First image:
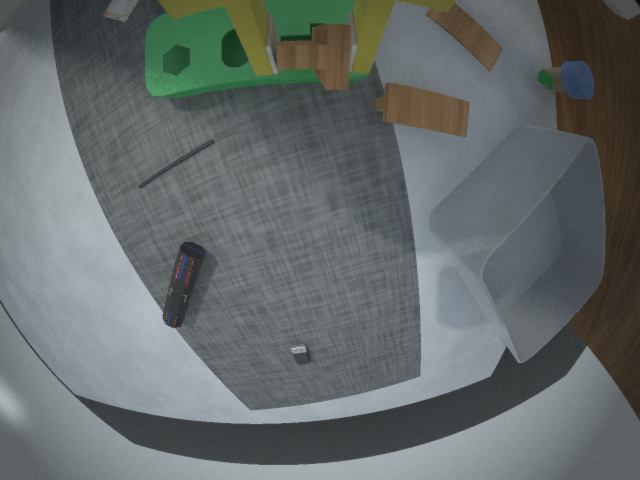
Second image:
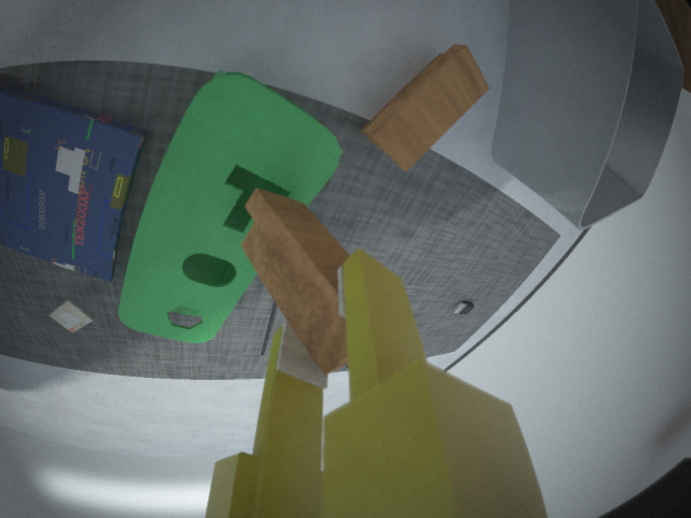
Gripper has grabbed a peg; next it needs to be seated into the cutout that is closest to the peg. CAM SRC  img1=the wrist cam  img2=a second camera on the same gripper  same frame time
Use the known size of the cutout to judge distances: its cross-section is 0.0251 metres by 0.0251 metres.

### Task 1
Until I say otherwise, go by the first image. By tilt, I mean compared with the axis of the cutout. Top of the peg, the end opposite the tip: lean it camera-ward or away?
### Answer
Away
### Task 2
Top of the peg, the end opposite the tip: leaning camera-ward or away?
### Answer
Camera-ward
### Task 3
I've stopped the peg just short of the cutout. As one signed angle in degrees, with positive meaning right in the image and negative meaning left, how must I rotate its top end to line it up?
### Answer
-3°
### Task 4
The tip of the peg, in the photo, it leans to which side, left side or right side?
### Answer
left
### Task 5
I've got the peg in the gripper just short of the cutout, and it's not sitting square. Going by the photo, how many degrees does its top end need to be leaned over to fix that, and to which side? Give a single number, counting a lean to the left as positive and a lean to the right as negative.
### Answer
3°
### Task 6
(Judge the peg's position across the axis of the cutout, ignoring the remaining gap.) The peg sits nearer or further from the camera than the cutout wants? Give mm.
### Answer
Nearer, 7 mm.
